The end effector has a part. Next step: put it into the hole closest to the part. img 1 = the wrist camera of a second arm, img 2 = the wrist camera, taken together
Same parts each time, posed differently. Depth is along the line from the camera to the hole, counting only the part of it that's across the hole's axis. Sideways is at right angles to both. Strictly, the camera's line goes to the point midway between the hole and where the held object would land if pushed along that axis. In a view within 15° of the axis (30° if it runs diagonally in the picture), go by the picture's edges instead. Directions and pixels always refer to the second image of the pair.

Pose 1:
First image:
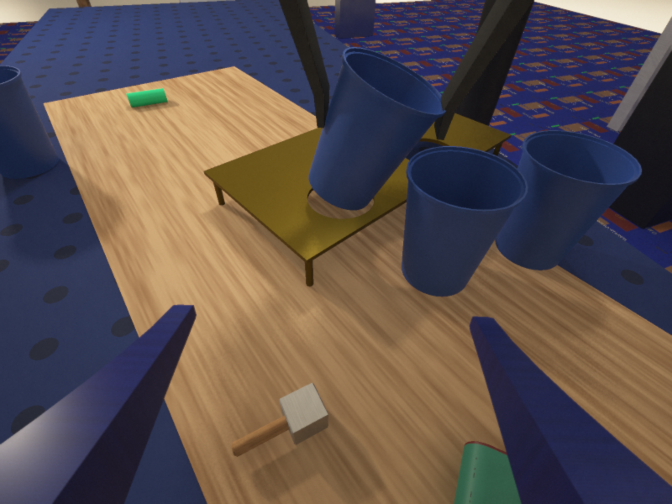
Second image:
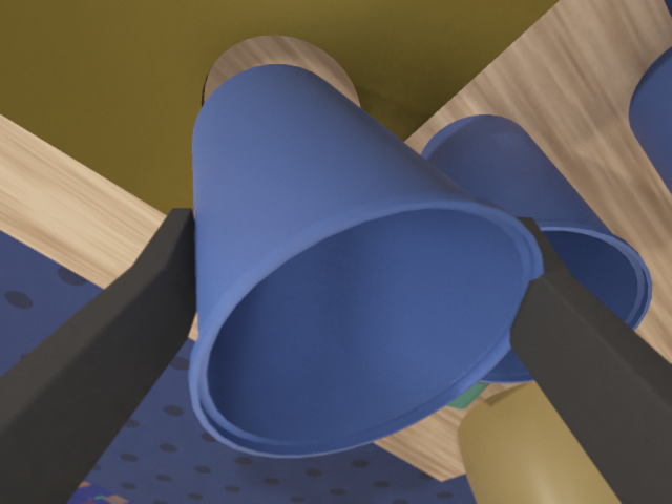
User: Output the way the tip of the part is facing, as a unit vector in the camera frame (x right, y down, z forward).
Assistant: [-0.34, -0.63, 0.70]
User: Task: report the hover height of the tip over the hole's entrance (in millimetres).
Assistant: 10.8 mm

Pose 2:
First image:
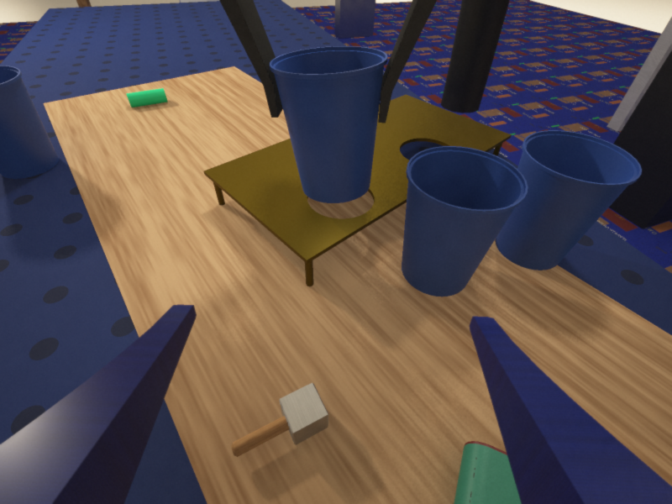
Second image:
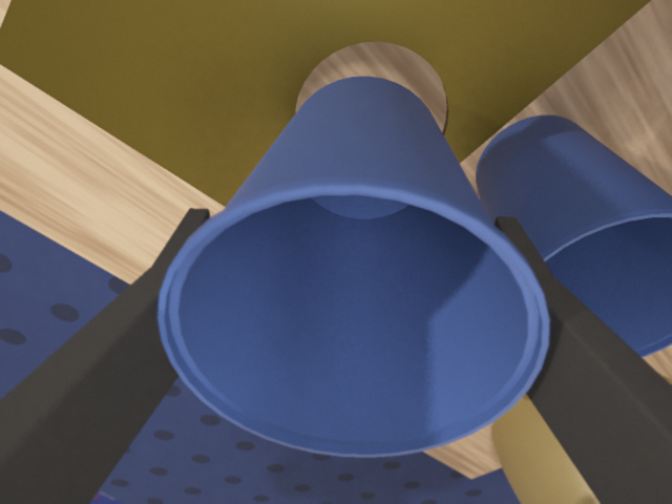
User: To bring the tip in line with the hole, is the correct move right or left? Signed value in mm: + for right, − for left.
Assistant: 3.6
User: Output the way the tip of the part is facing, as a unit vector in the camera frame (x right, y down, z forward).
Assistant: [0.06, -0.60, 0.80]
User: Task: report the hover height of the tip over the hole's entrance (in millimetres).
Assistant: 12.8 mm

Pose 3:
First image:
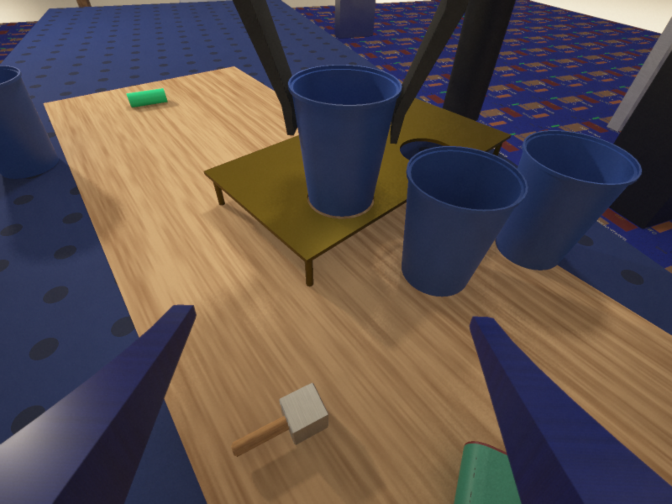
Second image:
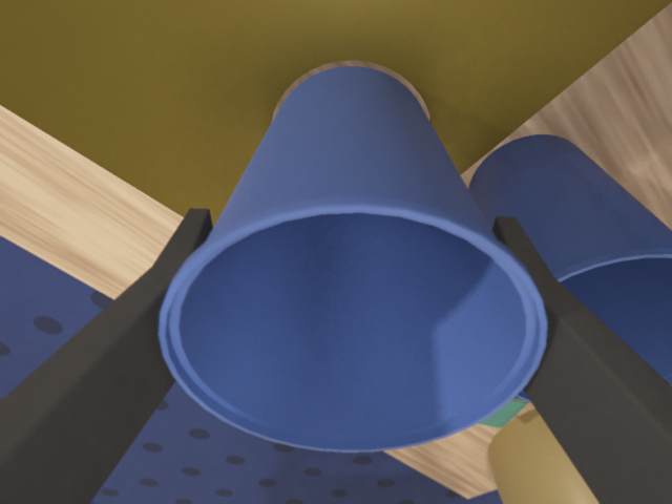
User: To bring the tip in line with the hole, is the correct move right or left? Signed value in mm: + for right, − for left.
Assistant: 0.0
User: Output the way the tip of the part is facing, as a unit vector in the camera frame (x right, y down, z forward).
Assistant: [0.01, -0.65, 0.76]
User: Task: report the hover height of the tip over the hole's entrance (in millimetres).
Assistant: 0.9 mm

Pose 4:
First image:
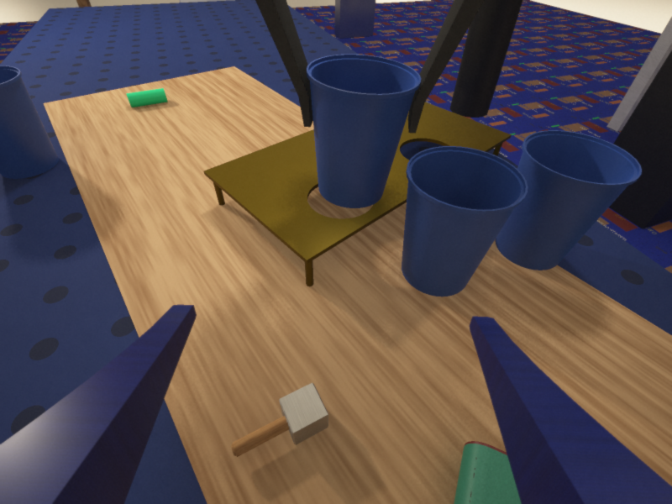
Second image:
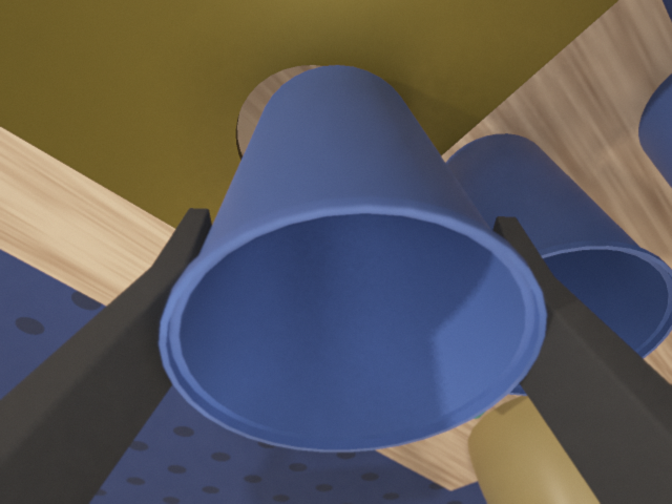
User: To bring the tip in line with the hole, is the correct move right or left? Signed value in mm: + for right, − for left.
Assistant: -6.3
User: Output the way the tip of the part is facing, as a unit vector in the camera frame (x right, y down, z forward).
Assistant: [-0.05, -0.65, 0.76]
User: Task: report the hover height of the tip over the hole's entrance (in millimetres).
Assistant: 6.1 mm
